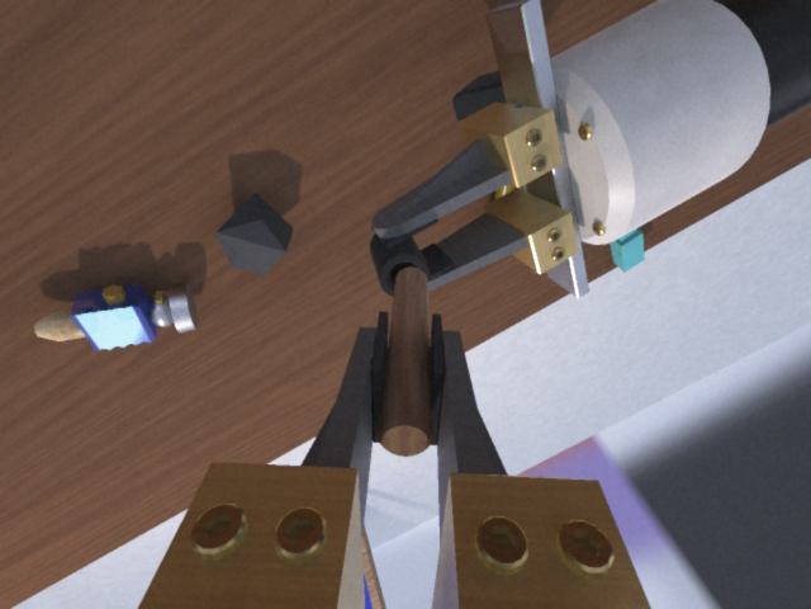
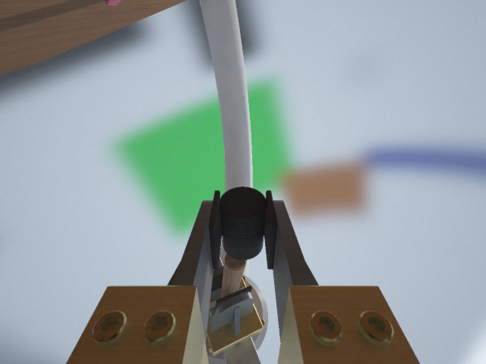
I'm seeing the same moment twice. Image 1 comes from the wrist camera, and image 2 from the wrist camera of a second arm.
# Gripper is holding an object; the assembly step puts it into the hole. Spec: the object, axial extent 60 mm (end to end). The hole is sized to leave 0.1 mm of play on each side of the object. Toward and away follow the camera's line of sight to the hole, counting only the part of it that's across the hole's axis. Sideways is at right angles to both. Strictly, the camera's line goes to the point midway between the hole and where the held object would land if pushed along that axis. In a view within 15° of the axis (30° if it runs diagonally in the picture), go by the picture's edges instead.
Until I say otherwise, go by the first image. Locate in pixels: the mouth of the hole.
(404,277)
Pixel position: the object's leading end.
(411,280)
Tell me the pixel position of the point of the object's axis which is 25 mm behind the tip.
(409,328)
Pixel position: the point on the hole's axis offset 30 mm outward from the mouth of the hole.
(427,331)
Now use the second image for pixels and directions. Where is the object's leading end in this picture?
(235,258)
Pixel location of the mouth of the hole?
(242,243)
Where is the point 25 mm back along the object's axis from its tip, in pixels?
(232,278)
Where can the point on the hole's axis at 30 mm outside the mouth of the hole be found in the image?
(242,281)
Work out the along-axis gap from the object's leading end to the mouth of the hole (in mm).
8.6
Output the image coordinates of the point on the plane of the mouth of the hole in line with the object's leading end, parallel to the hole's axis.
(235,246)
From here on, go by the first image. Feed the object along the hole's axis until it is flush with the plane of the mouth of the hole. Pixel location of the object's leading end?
(405,267)
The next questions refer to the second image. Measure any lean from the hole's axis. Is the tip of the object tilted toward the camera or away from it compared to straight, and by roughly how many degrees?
Toward the camera, 12°
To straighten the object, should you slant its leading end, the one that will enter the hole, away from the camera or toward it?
away
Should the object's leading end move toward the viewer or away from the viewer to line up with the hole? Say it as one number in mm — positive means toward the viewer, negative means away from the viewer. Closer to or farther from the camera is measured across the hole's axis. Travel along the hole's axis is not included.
-1.5
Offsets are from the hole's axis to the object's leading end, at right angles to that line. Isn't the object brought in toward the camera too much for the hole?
Yes
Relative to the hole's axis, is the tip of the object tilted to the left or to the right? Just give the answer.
Right
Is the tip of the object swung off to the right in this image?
Yes.
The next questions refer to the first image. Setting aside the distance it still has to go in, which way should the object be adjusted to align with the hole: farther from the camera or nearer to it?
Farther
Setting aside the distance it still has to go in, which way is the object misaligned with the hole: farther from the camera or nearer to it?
Nearer
